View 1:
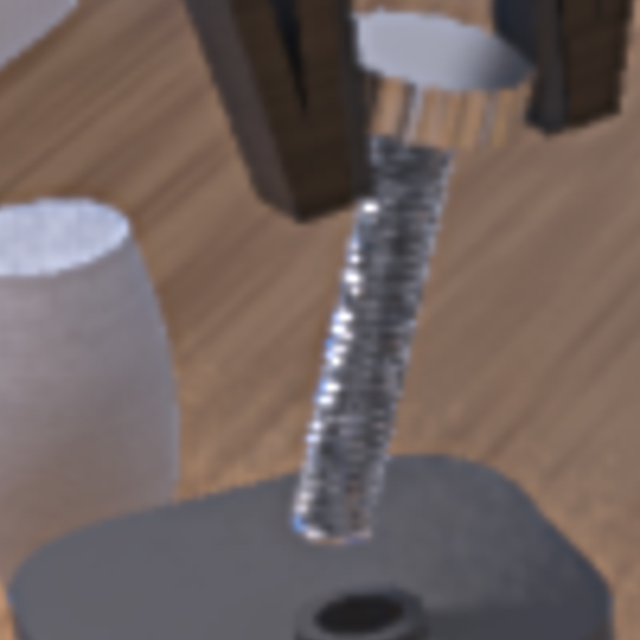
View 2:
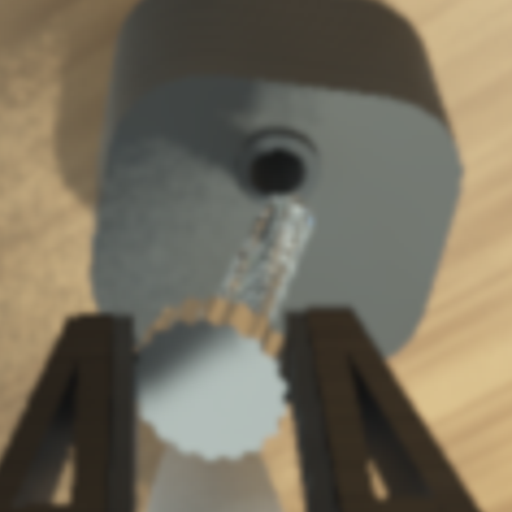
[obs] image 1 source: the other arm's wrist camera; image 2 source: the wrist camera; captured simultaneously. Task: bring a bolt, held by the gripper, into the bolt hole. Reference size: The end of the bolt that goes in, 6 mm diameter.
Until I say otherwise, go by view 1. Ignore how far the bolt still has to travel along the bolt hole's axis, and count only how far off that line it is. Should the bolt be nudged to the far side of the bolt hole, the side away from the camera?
No
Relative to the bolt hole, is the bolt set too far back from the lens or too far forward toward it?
Too far back from the lens, 1.3 mm.
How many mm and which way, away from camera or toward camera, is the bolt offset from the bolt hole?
1.3 mm away from the camera.
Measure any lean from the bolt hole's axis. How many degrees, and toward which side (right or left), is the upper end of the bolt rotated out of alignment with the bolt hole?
17° to the right
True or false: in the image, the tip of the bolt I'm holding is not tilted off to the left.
False
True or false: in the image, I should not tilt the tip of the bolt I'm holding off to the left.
True
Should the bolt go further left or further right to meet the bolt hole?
right
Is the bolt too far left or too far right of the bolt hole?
left
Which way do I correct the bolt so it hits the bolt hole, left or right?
right
